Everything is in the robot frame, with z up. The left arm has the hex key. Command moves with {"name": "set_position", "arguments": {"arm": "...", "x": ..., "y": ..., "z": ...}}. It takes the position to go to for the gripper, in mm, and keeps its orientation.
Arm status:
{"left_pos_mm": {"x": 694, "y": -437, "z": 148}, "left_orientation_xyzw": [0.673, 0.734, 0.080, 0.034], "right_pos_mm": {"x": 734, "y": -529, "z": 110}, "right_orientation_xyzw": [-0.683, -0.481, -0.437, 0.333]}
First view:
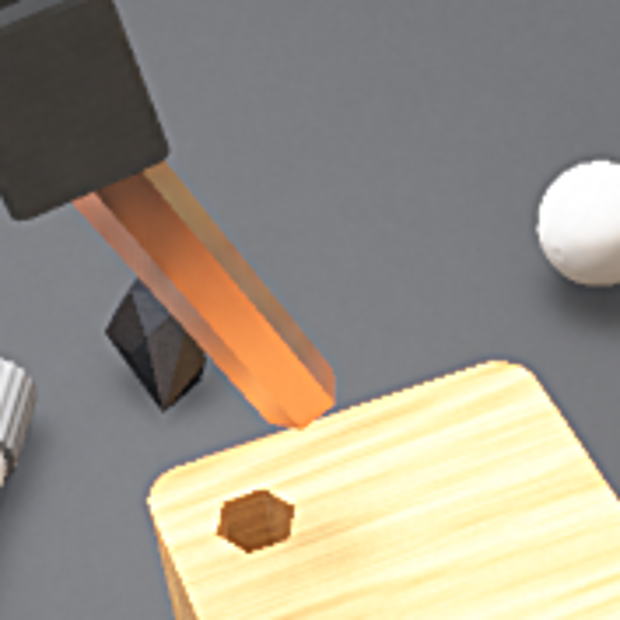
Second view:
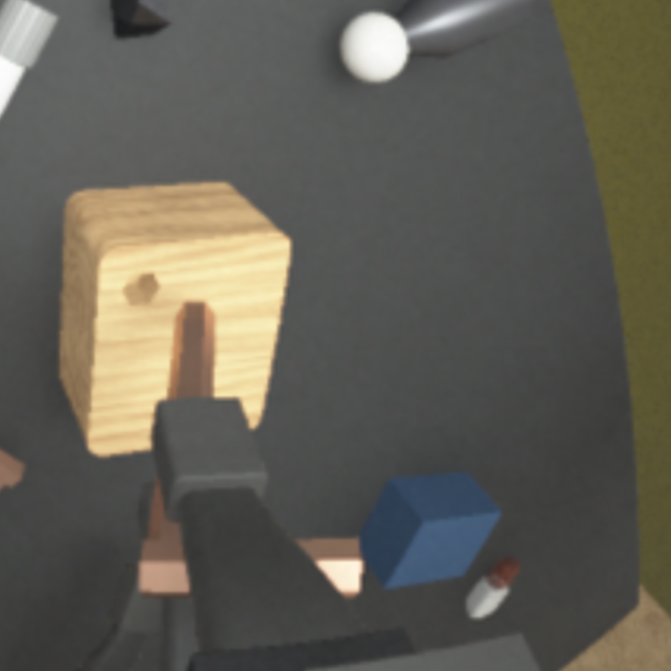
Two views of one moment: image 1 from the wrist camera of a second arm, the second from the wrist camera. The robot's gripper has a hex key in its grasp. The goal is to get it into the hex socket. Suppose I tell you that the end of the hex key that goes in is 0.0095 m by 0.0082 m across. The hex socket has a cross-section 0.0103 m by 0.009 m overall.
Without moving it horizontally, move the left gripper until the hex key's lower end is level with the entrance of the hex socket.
{"name": "set_position", "arguments": {"arm": "left", "x": 694, "y": -437, "z": 131}}
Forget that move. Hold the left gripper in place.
{"name": "set_position", "arguments": {"arm": "left", "x": 694, "y": -437, "z": 148}}
